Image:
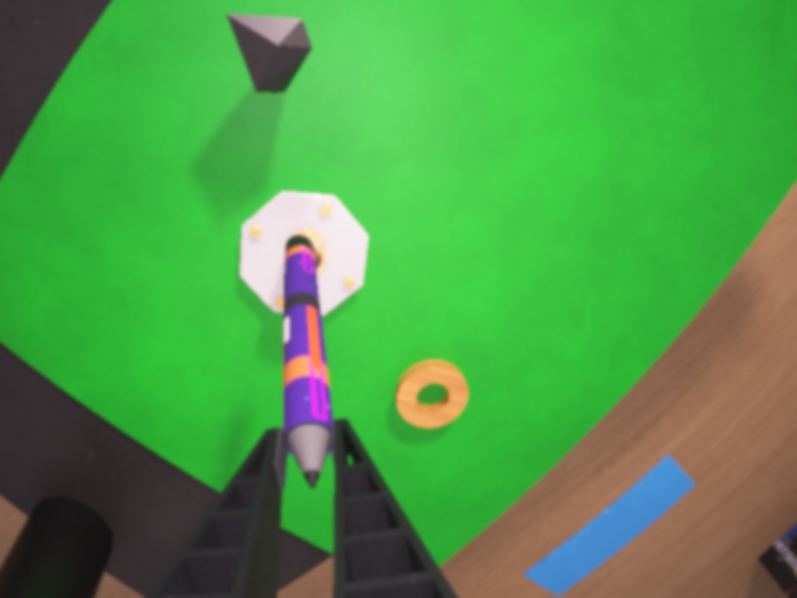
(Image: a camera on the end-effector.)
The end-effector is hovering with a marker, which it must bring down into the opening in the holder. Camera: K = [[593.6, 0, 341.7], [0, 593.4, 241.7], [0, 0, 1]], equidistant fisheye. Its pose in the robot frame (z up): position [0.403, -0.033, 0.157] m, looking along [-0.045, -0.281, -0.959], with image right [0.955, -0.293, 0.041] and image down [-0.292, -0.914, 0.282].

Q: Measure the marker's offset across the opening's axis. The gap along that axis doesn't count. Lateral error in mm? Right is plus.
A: -3.8 mm

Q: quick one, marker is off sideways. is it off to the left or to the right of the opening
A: to the left

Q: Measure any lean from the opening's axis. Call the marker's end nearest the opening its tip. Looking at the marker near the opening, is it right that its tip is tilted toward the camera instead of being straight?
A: Yes

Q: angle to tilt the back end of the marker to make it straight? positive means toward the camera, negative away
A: +6°

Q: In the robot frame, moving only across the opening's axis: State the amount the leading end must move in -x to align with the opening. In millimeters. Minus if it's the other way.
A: +2.0

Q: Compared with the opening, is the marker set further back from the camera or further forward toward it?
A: Further forward

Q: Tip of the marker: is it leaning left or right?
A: Left.

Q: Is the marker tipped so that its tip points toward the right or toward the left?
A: Its tip points toward the left.

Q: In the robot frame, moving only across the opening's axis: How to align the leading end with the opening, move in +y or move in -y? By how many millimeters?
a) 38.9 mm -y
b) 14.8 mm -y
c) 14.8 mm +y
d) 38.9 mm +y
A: b

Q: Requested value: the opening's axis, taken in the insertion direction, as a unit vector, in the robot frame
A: [0.00, 0.00, -1.00]

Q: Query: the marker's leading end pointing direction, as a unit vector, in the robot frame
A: [-0.01, 0.11, -0.99]
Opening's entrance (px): (306, 260)
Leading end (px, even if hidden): (299, 247)
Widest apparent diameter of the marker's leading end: 26 px
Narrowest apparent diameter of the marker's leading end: 23 px
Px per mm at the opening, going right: 2.0

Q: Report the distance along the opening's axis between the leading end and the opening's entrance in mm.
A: Hard to tell at this size: probably 8 to 39 mm. A closer look would help.
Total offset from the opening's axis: 15.0 mm
